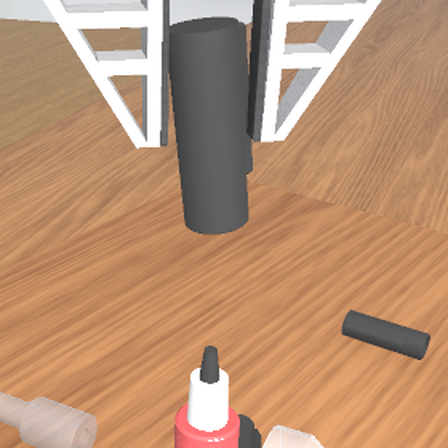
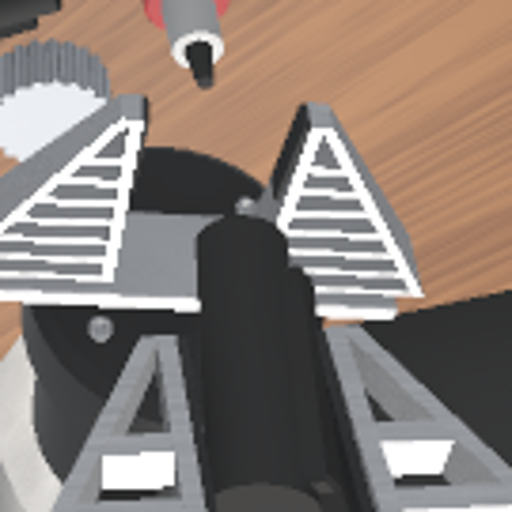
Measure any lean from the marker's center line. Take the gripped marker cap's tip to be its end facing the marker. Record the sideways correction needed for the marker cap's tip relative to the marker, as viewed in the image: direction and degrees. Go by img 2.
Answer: Left, 6.7°
